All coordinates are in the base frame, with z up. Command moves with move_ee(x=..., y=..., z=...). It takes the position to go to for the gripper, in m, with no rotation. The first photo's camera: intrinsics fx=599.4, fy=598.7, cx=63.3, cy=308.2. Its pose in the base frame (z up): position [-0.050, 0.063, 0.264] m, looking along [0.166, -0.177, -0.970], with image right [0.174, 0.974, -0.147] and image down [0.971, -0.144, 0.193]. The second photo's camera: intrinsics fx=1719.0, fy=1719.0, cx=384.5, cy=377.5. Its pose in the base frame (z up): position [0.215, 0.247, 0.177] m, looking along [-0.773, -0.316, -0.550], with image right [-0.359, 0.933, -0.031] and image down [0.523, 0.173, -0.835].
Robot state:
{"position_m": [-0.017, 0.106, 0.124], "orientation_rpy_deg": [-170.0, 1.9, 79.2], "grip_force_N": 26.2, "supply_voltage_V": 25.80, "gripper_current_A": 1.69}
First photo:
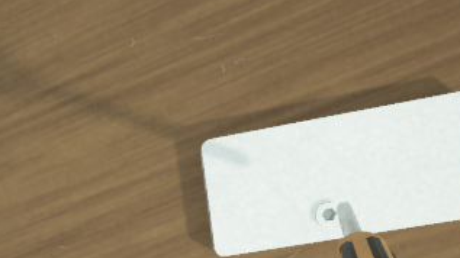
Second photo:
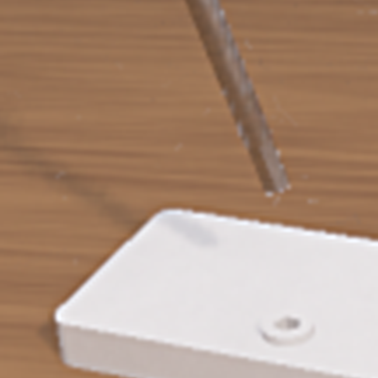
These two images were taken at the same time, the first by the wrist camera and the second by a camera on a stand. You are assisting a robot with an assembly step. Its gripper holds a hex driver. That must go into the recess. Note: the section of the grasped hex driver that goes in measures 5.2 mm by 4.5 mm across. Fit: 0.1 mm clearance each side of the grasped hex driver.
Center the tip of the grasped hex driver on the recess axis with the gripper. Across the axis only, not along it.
move_ee(x=-0.013, y=0.108, z=0.124)

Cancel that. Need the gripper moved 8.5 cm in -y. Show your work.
Now at [-0.017, 0.106, 0.124]
Move by [0.000, -0.085, 0.000]
x: -0.017 + 0.000 = -0.017
y: 0.106 - 0.085 = 0.021
z: 0.124 + 0.000 = 0.124
Answer: move_ee(x=-0.017, y=0.021, z=0.124)
